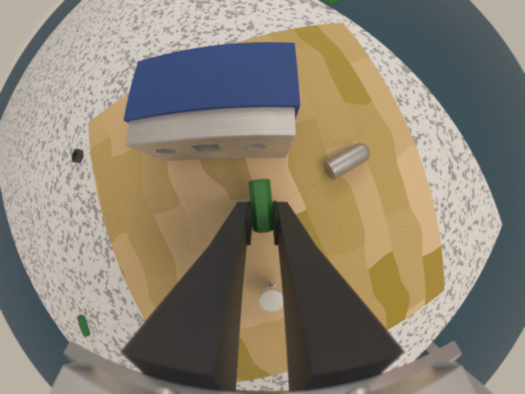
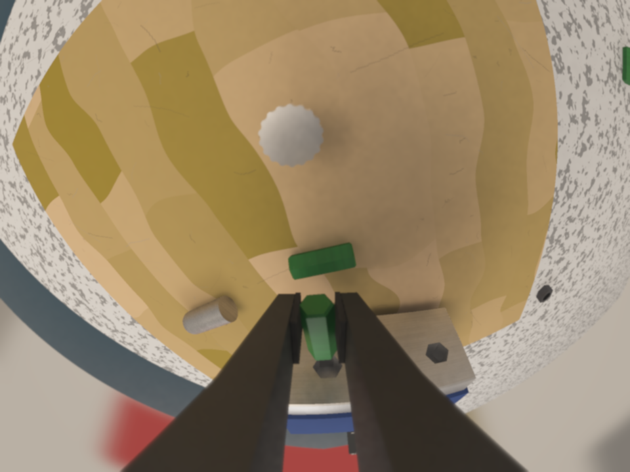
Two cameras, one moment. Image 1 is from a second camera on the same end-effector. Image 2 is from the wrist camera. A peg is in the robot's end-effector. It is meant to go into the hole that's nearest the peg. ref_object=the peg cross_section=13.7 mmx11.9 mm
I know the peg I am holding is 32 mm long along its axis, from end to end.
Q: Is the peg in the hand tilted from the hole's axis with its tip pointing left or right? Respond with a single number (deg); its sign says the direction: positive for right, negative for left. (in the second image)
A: 5.5
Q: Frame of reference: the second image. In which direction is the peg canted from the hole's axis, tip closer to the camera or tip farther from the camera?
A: Closer
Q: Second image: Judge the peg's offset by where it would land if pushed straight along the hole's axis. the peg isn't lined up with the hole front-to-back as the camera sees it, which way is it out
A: forward, toward the camera
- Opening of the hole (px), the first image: [255, 147]
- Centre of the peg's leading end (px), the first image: [259, 179]
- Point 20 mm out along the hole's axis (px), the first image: [255, 177]
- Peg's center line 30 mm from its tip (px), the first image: [263, 227]
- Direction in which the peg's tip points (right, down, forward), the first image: [-0.09, -1.00, -0.02]
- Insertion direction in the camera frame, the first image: [0.00, -1.00, 0.02]
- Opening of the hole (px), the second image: [327, 366]
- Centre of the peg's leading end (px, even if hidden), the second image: [323, 350]
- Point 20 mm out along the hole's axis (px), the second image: [328, 348]
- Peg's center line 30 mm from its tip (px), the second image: [316, 307]
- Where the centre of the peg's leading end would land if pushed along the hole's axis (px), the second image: [323, 369]
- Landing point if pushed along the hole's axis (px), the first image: [259, 146]
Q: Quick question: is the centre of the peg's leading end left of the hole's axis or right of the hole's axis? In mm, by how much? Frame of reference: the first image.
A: Right, 2.4 mm
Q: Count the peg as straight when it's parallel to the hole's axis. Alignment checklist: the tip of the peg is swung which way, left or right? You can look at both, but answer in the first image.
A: left
